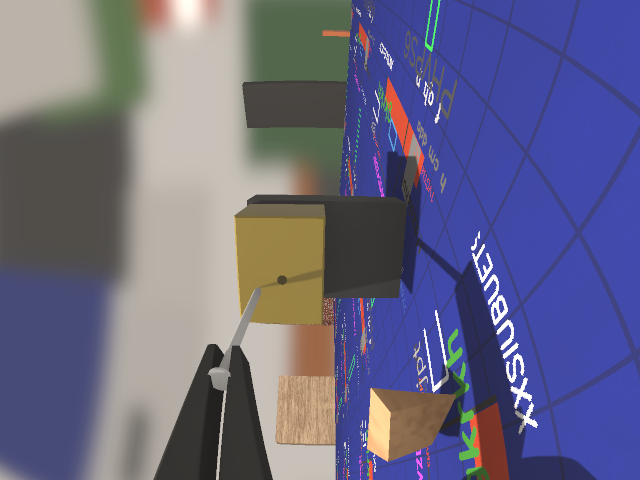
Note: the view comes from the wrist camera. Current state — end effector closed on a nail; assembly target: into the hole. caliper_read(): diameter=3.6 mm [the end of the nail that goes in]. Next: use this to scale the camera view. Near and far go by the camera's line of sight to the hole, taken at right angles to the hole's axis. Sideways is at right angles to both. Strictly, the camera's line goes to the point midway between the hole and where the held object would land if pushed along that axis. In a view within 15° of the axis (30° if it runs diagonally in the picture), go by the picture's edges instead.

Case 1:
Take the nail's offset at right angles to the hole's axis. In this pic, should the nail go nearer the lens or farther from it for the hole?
Nearer
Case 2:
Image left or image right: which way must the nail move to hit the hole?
Image right
